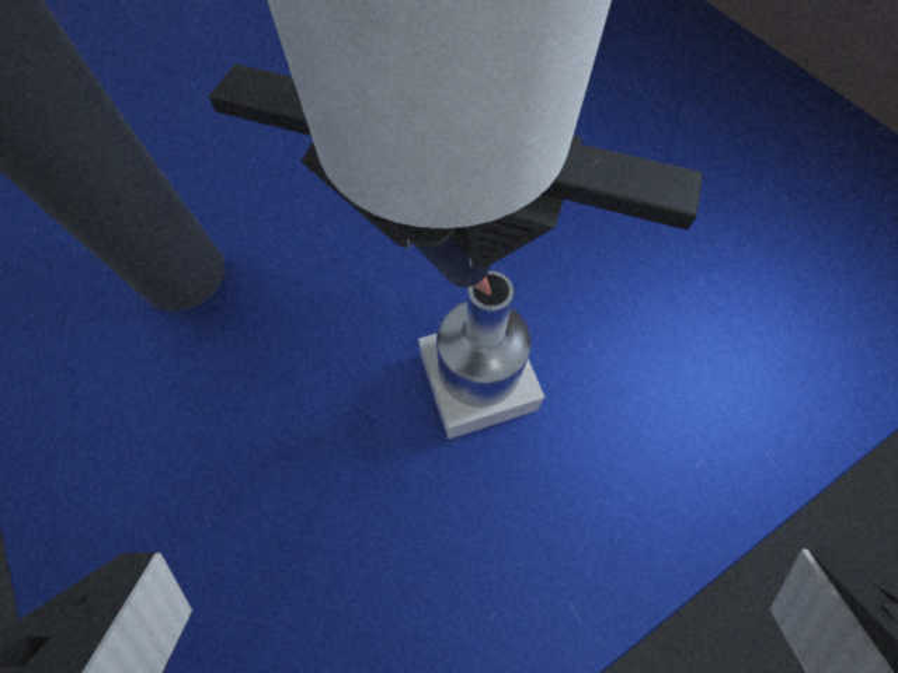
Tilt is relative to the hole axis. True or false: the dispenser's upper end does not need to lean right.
false
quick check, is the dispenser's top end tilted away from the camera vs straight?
no
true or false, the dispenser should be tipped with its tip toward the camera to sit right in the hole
true
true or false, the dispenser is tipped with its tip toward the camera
false
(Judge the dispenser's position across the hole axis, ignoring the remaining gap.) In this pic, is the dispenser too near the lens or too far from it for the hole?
Too near
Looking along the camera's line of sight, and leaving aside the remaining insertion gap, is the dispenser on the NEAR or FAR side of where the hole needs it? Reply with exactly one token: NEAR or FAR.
NEAR
